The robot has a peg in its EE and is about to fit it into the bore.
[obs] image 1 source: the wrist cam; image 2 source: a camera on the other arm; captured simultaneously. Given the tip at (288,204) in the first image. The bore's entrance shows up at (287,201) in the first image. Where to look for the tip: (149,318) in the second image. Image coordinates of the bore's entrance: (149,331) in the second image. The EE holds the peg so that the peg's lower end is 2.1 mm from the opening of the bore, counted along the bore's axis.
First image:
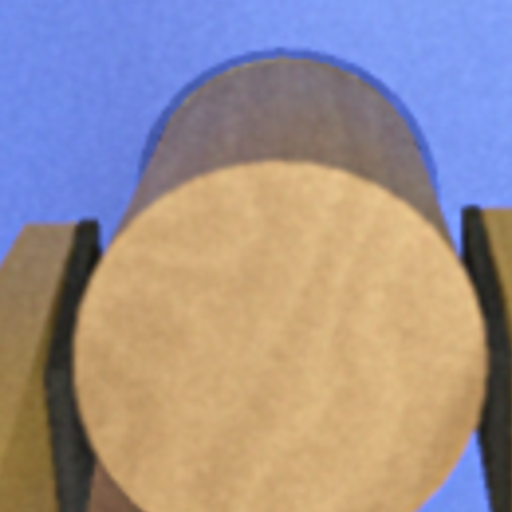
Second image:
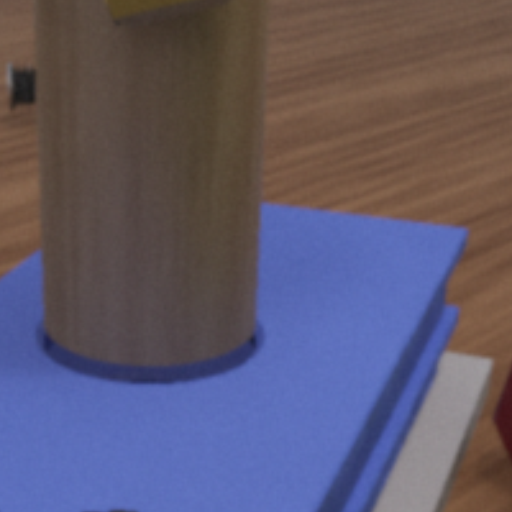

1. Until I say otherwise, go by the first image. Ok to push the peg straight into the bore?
Yes. It's lined up and straight, so slide it straight in.
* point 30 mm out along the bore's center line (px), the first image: (285,253)
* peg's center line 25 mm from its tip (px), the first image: (286,248)
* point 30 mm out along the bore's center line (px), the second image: (150,129)
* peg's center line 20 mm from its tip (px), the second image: (149,185)
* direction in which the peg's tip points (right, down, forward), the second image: [0.04, 0.91, 0.40]
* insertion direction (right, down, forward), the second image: [0.04, 0.91, 0.40]
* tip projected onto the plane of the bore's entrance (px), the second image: (149,332)
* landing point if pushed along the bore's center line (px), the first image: (288,201)
